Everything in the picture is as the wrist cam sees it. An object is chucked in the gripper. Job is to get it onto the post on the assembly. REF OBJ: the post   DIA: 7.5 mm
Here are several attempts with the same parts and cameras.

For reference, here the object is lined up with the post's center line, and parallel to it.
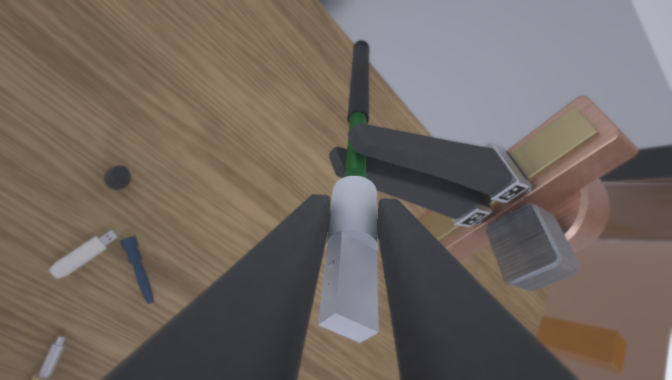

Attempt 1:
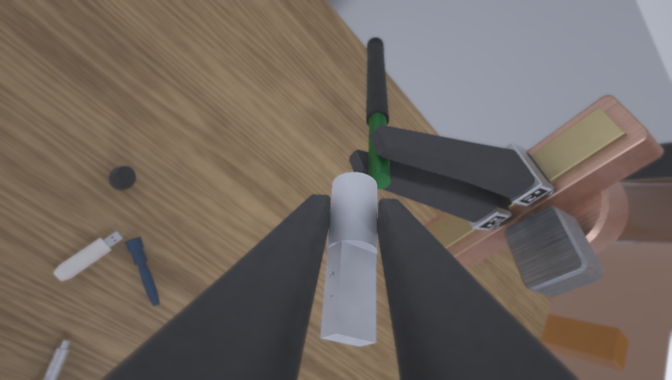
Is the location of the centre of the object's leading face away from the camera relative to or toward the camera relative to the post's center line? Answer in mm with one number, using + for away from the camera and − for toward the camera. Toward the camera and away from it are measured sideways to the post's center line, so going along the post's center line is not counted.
-0.6

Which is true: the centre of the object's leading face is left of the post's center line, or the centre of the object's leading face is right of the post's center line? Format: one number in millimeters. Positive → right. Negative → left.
-8.3

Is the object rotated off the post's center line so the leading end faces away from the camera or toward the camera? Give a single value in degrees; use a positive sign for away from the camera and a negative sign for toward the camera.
-14

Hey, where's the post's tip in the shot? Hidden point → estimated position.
(379, 181)

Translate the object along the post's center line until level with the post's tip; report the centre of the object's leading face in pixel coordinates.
(355, 179)

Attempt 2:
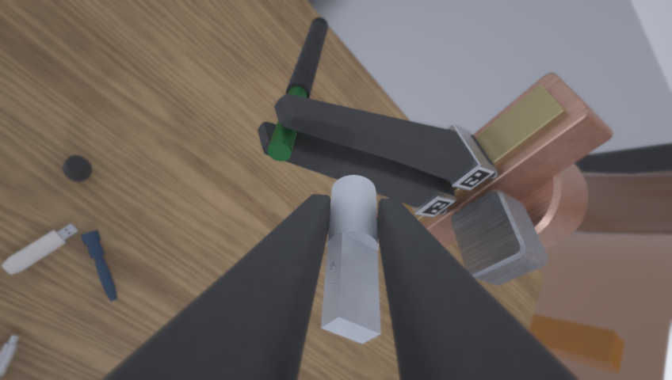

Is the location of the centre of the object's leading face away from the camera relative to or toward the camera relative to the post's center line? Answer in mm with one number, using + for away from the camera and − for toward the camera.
10.3

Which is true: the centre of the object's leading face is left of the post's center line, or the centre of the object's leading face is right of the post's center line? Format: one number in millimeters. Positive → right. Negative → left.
26.3

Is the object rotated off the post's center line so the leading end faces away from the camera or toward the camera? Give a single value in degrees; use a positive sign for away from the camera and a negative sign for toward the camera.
-2

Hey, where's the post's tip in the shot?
(279, 152)

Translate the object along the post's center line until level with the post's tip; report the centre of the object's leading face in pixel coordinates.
(353, 189)

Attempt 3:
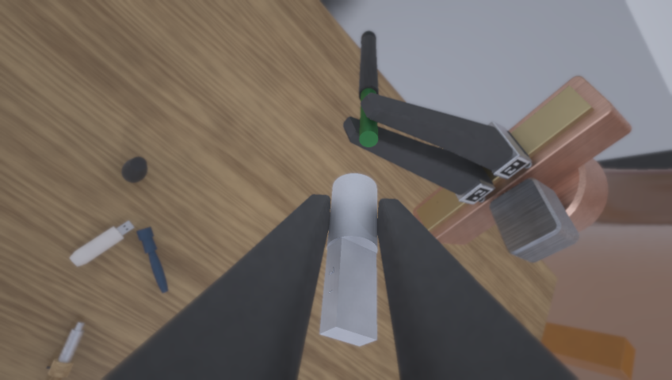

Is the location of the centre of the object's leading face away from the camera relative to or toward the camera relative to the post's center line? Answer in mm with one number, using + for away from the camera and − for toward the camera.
1.9

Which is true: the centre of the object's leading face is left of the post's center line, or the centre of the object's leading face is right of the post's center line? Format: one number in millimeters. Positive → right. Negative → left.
-4.6

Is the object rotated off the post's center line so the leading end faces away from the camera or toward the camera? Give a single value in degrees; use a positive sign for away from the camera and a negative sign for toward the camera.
-10

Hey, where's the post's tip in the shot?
(368, 139)

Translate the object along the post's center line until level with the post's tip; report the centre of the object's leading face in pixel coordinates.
(356, 143)

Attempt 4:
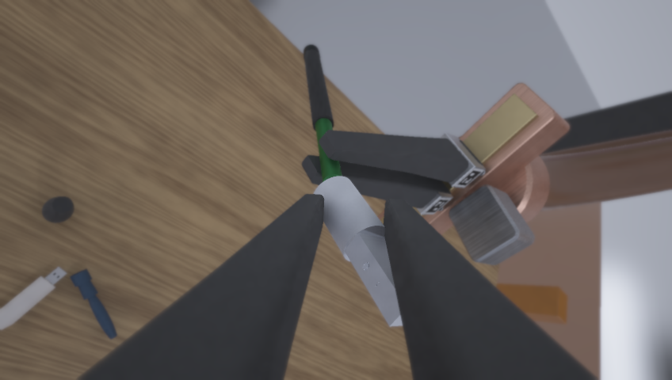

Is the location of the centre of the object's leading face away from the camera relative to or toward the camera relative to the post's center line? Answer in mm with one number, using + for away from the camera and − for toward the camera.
-4.6

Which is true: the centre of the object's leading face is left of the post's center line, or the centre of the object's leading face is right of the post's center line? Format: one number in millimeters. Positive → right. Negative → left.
-0.8

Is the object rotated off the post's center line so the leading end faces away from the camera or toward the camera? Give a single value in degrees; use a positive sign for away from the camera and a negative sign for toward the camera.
-3

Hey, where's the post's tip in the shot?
(333, 182)

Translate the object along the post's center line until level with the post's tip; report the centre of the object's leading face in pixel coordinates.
(329, 172)

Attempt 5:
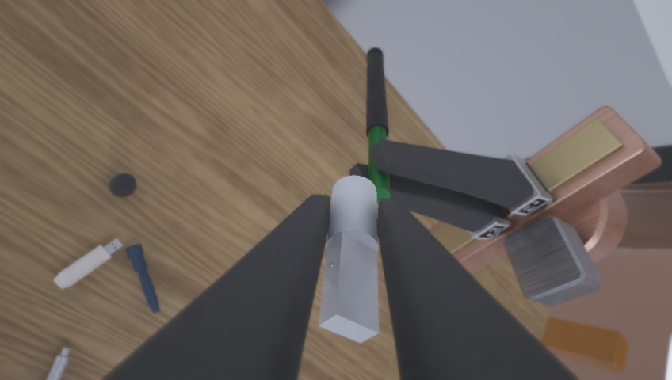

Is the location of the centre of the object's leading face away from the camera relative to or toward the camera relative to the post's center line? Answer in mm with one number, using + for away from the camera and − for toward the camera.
-2.1

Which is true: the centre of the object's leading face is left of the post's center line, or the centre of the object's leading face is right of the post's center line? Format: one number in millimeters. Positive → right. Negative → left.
-8.5

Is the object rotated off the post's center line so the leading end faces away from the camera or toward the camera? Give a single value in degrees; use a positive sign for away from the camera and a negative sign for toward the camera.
0

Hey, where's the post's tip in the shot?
(379, 195)

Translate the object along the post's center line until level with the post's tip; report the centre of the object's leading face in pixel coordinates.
(354, 190)
